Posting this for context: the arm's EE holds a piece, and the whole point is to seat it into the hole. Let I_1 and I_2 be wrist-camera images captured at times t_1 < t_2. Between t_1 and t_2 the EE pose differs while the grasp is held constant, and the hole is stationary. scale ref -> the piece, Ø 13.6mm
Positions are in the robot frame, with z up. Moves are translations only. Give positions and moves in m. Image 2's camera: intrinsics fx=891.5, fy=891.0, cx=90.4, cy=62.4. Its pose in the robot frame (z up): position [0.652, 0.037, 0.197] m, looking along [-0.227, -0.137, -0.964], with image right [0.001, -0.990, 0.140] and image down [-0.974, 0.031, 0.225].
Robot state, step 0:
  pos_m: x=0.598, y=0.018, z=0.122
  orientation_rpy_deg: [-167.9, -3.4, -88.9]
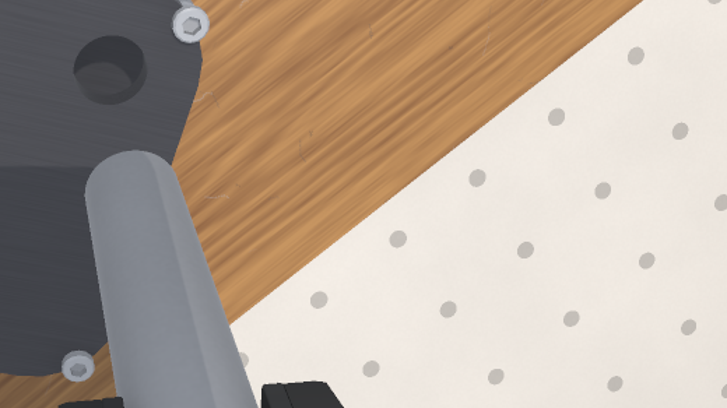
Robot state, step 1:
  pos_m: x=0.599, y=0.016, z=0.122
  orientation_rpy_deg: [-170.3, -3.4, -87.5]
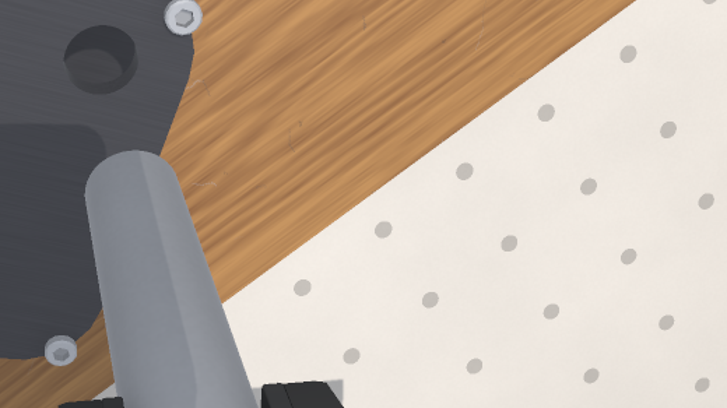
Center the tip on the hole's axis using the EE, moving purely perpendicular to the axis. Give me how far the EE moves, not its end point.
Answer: x=0.003, y=0.000, z=0.001
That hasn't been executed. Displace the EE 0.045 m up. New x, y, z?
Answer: x=0.599, y=0.016, z=0.167
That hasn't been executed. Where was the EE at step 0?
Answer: x=0.598, y=0.018, z=0.122
